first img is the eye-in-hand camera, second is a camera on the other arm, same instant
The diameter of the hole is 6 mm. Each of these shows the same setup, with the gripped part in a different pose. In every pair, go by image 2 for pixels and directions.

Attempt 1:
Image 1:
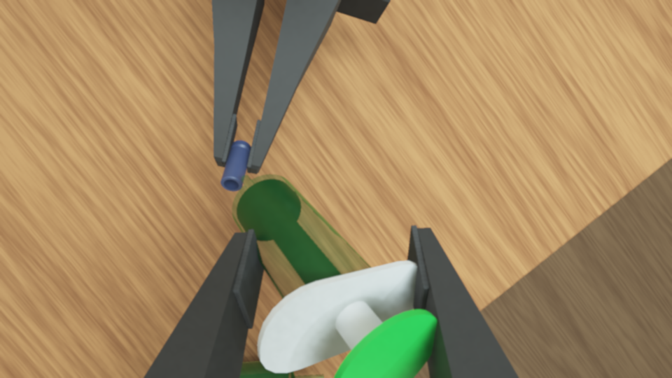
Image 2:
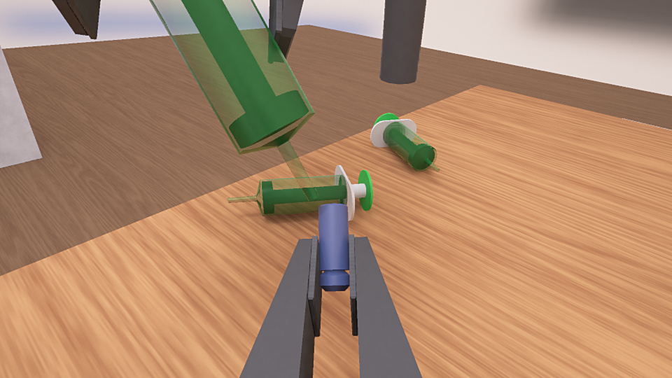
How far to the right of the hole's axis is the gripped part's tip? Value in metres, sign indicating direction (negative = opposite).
-0.0054

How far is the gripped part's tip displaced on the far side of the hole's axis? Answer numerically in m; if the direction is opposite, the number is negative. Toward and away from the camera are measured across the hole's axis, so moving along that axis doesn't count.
-0.0059

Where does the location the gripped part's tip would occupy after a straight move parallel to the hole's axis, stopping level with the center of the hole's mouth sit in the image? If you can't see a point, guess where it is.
x=314, y=202

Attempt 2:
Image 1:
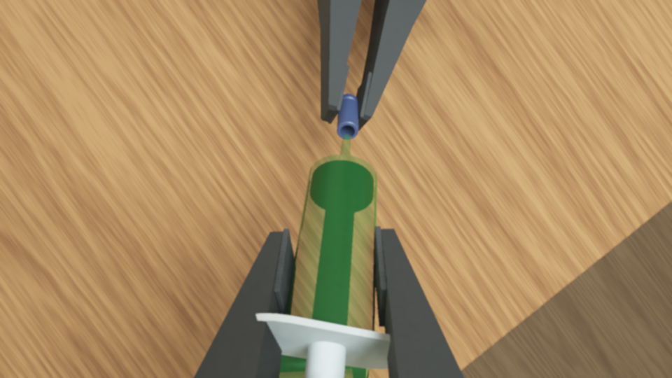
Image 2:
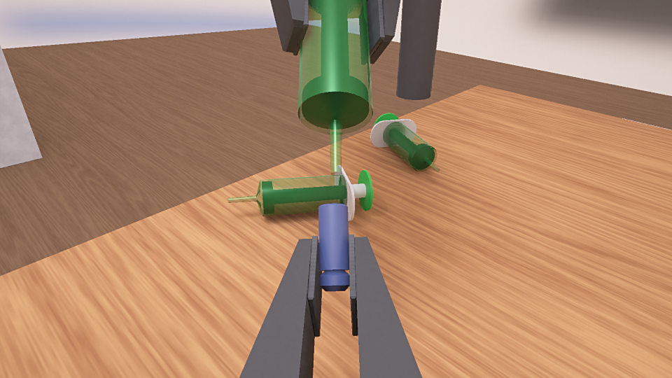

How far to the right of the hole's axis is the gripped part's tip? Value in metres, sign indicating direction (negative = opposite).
0.0012

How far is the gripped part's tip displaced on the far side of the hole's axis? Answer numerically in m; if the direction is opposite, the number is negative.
-0.0032

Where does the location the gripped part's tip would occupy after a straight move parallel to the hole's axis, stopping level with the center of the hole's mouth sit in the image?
x=336, y=203

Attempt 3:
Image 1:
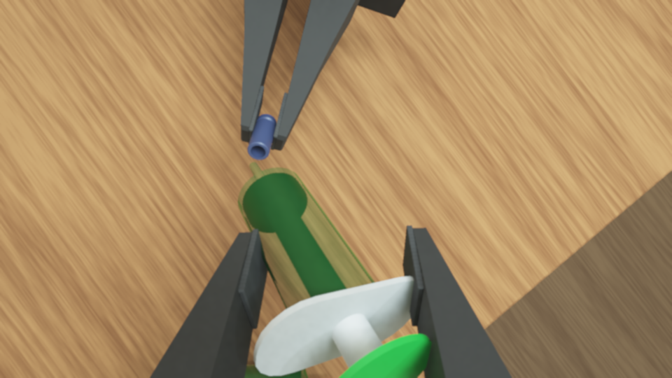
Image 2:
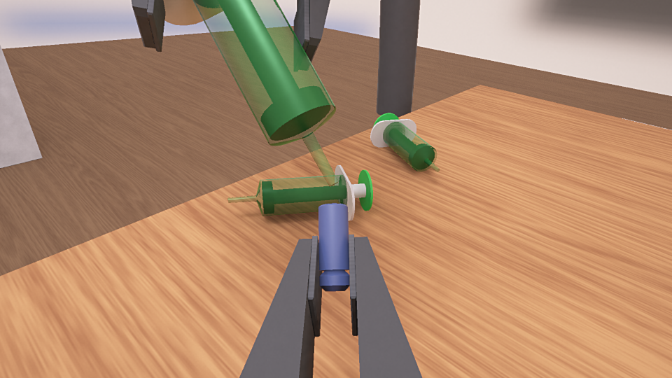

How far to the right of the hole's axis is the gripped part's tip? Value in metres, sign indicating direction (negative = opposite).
0.0005

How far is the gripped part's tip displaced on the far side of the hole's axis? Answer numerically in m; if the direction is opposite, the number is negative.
0.0016

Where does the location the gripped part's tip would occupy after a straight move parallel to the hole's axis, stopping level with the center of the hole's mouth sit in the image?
x=334, y=207

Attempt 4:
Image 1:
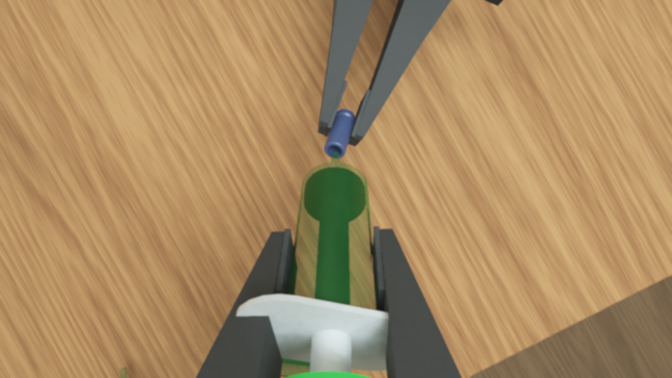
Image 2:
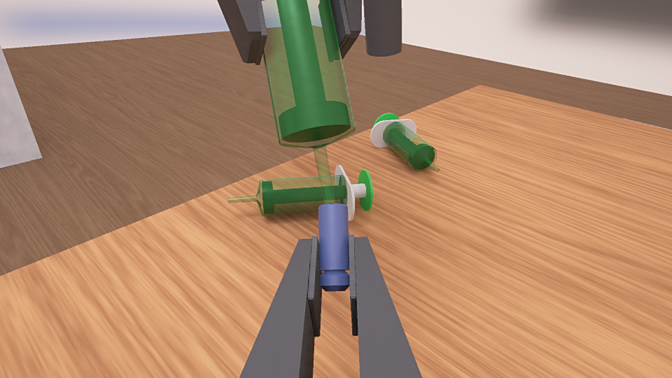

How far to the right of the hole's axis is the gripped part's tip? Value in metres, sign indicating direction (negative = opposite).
-0.0009

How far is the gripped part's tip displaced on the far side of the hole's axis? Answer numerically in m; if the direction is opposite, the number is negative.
0.0007

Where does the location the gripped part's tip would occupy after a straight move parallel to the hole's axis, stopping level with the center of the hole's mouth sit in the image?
x=329, y=207
